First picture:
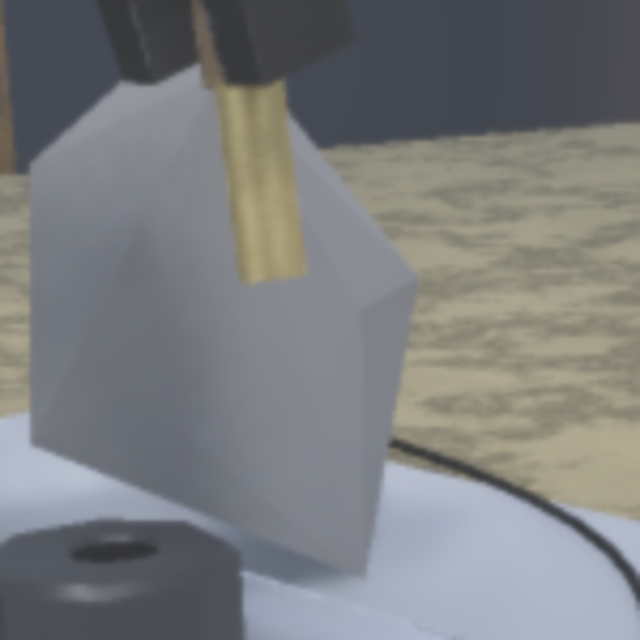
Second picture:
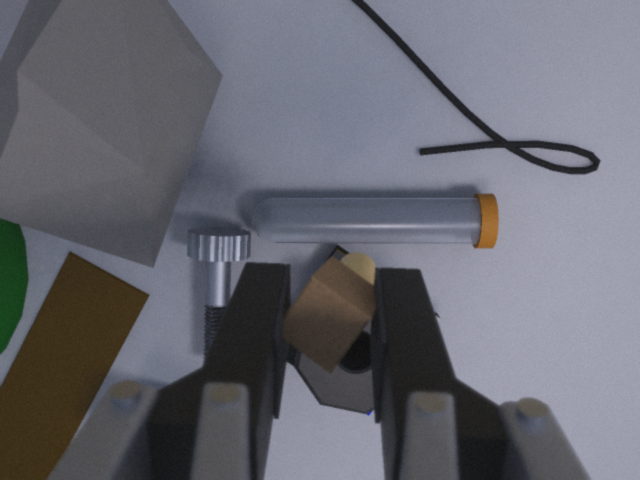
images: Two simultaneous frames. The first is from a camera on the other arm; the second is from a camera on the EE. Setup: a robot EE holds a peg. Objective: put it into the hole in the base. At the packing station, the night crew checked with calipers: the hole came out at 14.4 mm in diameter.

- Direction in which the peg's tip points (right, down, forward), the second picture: [0.18, -0.14, 0.97]
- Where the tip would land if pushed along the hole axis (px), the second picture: [353, 249]
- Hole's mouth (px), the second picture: [356, 351]
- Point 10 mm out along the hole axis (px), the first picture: [109, 487]
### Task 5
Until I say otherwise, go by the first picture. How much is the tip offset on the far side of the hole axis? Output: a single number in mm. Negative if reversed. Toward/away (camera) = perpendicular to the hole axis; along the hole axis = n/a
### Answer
22.6
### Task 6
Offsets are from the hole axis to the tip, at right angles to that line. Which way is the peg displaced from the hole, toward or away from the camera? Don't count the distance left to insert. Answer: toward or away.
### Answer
away
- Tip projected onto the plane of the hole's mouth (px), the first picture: [283, 502]
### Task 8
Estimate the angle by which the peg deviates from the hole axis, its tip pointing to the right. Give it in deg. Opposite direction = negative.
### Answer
4
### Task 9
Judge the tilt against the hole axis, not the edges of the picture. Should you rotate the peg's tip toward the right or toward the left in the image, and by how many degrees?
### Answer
Toward the left, 4°
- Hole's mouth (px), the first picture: [114, 548]
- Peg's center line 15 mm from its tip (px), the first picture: [261, 185]
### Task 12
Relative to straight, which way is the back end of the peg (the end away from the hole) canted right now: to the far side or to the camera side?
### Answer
Far side
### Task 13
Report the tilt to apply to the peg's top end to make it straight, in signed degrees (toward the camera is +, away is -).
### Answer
+8°
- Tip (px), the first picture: [273, 279]
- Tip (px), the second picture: [356, 271]
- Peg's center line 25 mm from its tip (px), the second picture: [343, 291]
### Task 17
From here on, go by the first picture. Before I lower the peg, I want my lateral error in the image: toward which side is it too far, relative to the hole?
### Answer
The right.
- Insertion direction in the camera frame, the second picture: [0.03, -0.16, 0.99]
